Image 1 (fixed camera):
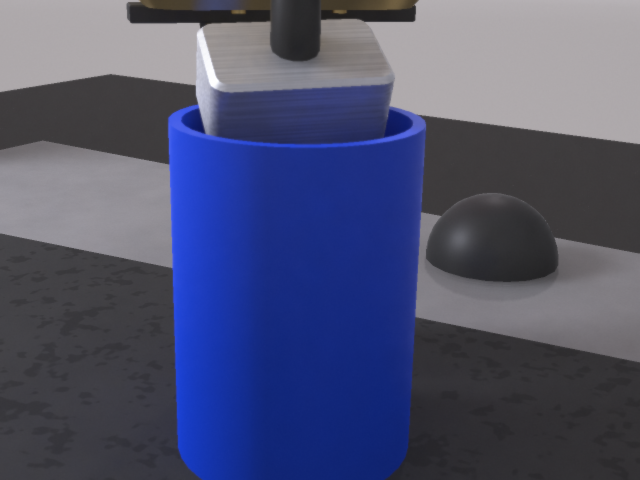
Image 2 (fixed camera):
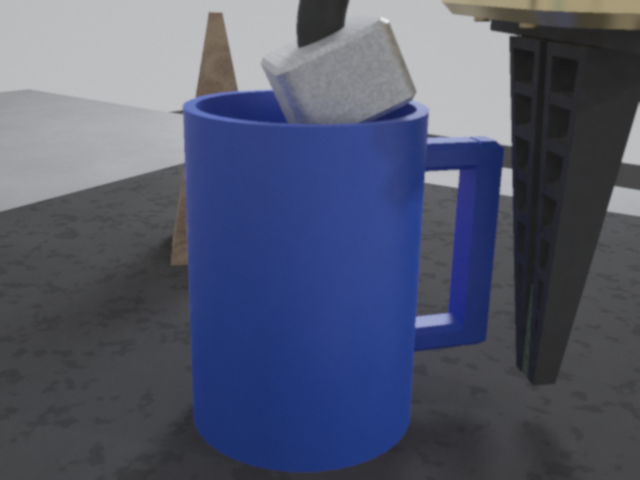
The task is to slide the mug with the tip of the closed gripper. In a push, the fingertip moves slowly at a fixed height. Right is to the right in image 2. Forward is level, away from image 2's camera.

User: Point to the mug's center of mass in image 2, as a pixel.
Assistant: (323, 282)
